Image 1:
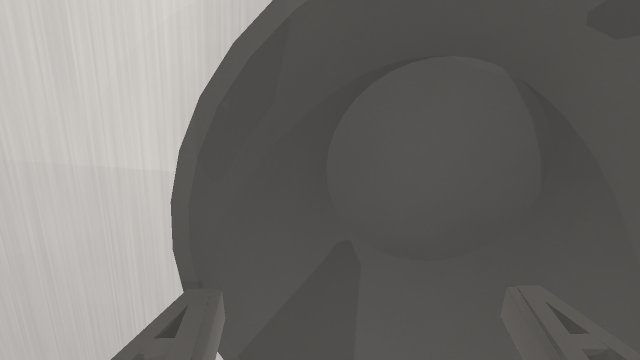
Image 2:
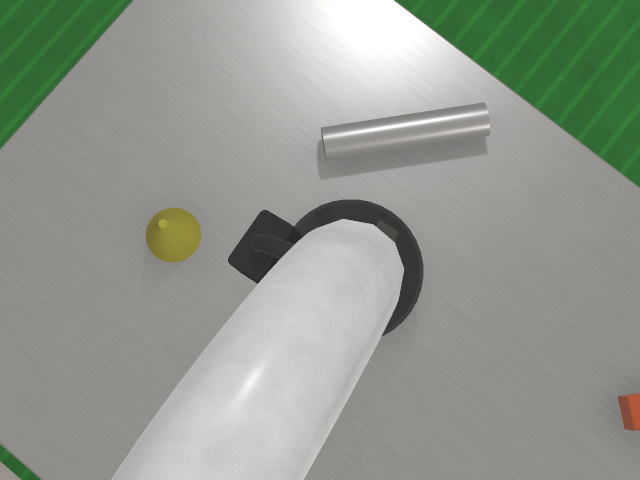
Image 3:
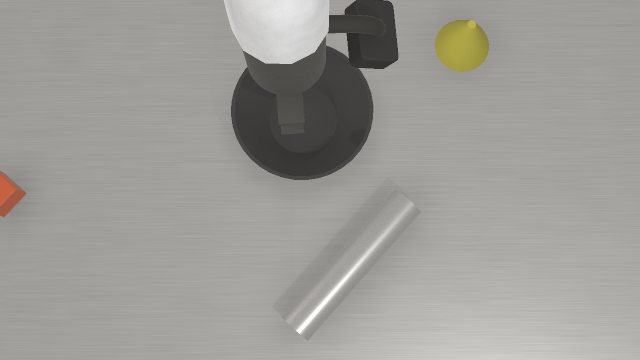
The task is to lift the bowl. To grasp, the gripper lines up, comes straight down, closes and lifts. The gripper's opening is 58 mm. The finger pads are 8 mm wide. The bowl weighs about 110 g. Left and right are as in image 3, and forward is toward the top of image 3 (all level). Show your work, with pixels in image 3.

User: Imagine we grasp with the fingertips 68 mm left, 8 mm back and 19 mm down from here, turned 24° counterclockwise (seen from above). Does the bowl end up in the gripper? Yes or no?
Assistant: Open fingertips: (203, 69) and (232, 122)
Their height above the table: 31 mm
Way in: a finger hits the bowl at (235, 118).
Answer: No
